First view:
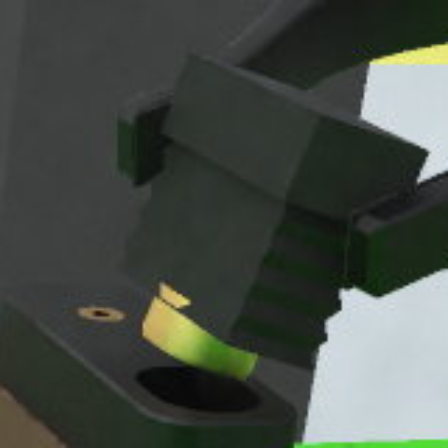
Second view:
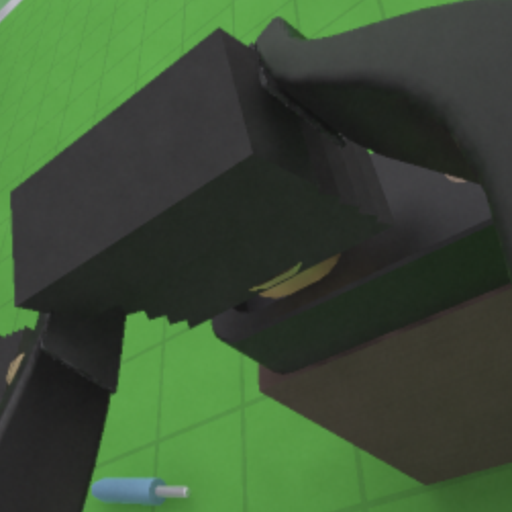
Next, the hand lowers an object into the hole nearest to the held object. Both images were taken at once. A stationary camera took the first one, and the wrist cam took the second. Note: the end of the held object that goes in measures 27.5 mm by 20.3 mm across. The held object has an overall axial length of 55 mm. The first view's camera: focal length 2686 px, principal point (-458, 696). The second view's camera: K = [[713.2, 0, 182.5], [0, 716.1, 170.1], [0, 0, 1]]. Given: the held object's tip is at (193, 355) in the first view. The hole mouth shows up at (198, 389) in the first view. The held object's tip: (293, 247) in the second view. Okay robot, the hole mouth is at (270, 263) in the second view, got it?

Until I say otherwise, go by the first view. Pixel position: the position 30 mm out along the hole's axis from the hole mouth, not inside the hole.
(220, 245)
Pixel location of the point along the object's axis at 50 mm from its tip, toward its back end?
(294, 123)
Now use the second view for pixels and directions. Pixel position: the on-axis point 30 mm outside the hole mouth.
(181, 200)
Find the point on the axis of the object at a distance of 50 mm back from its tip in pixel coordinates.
(131, 184)
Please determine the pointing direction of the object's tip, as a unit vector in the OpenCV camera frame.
[0.68, 0.30, 0.67]
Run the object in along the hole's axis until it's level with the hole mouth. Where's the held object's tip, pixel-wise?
(304, 255)
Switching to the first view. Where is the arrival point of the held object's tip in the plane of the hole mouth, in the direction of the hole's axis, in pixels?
(190, 373)
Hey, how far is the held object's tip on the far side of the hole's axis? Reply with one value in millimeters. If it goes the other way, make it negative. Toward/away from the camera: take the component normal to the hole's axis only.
10.2
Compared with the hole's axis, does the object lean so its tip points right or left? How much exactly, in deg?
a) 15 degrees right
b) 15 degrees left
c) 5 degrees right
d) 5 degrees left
b
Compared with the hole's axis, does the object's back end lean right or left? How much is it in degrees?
Right, 15 degrees
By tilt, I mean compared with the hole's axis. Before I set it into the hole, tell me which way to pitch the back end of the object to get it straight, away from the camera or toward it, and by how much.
Toward the camera by 8°
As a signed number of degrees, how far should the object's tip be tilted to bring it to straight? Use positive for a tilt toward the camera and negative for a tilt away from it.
-8°
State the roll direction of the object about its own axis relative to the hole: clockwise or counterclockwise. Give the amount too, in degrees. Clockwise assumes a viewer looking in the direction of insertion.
Counterclockwise, 1 degree
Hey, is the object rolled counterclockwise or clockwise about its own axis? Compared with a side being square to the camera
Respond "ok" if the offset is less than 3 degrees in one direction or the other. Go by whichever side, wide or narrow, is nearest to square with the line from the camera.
Counterclockwise
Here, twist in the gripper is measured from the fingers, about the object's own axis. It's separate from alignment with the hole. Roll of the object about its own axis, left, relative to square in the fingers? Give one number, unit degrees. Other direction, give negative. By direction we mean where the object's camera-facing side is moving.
19
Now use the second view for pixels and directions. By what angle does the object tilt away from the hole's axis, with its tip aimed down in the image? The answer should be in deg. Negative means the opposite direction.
-10
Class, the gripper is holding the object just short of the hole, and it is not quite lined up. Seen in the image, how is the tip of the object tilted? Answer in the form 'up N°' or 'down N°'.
up 10°
